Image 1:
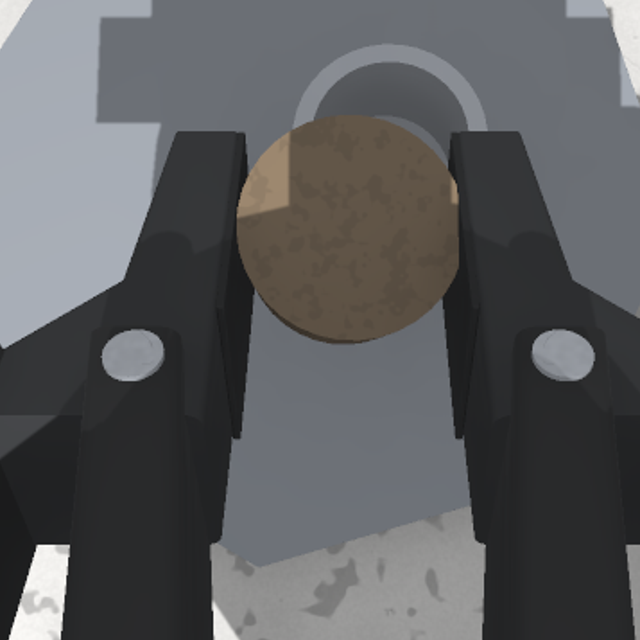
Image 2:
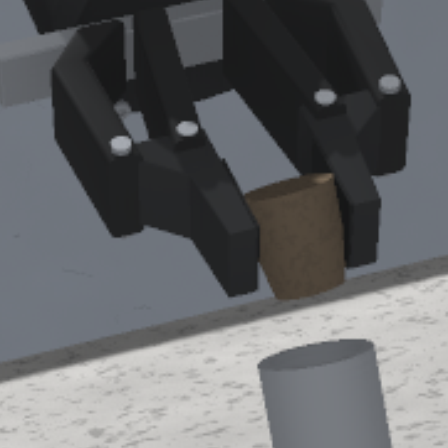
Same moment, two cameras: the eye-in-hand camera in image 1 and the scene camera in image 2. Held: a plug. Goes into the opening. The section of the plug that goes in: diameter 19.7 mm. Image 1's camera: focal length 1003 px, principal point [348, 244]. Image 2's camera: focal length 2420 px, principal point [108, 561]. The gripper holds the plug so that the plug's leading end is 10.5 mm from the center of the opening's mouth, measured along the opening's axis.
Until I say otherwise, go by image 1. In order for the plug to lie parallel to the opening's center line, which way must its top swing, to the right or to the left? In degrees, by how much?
left, 4 degrees
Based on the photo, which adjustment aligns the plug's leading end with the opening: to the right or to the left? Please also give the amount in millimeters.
right, 6.6 mm
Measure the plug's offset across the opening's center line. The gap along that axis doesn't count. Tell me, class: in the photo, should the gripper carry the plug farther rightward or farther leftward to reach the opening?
It should carry it farther rightward.
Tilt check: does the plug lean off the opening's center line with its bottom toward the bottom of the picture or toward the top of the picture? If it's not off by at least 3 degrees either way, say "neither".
neither
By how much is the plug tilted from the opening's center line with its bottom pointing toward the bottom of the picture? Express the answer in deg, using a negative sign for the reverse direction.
0
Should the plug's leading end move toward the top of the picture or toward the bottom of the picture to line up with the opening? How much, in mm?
up, 18.1 mm
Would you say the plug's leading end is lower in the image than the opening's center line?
yes
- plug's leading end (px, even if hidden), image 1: [336, 265]
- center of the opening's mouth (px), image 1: [390, 137]
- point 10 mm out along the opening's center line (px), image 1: [393, 112]
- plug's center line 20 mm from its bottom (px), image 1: [349, 231]
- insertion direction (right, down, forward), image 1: [0.00, 0.18, 0.98]
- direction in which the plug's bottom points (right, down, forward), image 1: [-0.07, 0.18, 0.98]
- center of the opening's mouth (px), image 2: [315, 354]
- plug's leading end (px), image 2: [310, 288]
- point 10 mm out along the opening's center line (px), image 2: [307, 308]
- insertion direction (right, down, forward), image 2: [0.20, 0.94, 0.26]
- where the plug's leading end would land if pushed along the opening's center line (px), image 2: [319, 336]
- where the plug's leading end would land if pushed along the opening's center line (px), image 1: [337, 279]
